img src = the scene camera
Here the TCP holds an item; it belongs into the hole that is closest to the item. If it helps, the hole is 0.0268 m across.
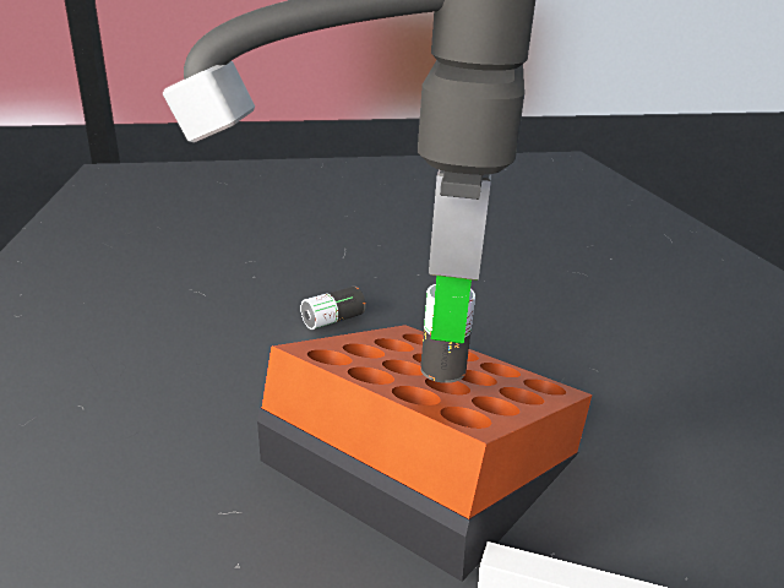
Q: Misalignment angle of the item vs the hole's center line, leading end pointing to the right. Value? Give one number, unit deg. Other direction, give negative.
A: 5

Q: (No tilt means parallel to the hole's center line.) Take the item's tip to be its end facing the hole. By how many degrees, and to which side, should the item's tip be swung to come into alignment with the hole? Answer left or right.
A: 5 degrees, left

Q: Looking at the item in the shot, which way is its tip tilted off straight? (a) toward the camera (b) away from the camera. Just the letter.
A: b
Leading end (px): (443, 370)
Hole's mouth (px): (447, 385)
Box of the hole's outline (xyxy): [424, 377, 470, 394]
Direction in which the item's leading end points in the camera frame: [-0.05, 0.88, 0.47]
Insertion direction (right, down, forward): [-0.18, 0.96, 0.21]
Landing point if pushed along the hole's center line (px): (440, 384)
